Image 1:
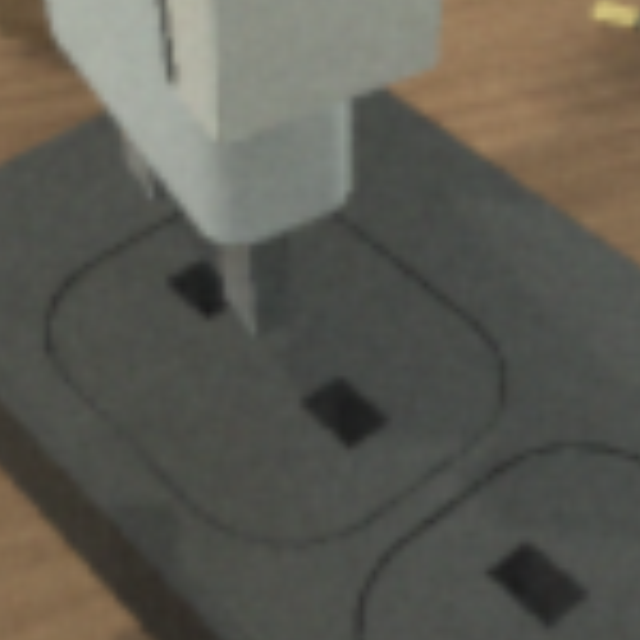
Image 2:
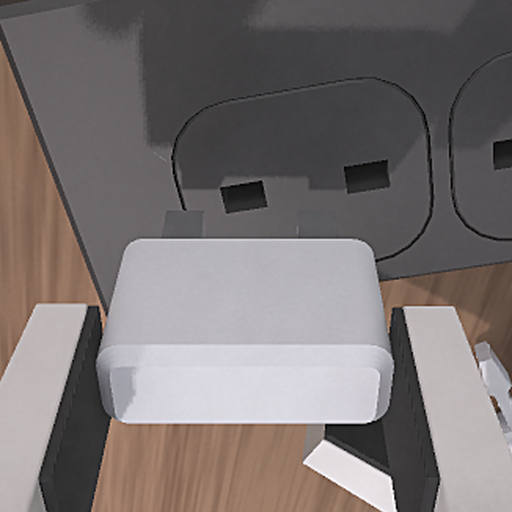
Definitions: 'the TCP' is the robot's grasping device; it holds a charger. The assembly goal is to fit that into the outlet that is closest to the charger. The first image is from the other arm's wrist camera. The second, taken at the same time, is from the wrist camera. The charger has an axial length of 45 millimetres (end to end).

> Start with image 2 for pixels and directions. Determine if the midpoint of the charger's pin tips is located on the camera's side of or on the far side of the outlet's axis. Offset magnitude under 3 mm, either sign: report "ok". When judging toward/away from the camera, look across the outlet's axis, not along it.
ok
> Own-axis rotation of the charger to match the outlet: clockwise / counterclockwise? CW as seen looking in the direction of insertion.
Counterclockwise
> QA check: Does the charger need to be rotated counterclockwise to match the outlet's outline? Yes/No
Yes
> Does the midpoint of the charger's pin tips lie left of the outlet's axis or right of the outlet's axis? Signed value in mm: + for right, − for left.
-9.5
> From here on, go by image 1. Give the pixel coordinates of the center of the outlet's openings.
(272, 348)
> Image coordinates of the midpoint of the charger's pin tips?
(206, 242)
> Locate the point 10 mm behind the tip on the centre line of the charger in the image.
(198, 166)
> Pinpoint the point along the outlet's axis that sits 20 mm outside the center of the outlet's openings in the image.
(263, 200)
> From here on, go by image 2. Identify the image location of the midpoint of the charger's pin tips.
(251, 219)
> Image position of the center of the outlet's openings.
(305, 187)
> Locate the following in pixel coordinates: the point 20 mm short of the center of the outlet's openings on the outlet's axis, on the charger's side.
(309, 247)
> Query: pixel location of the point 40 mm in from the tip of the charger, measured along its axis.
(246, 371)
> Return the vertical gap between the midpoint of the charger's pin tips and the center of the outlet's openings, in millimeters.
7.8 mm
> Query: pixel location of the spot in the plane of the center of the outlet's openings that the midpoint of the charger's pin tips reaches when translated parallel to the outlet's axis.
(251, 197)
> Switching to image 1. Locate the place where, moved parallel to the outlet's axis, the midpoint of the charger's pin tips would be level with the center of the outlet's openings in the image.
(212, 297)
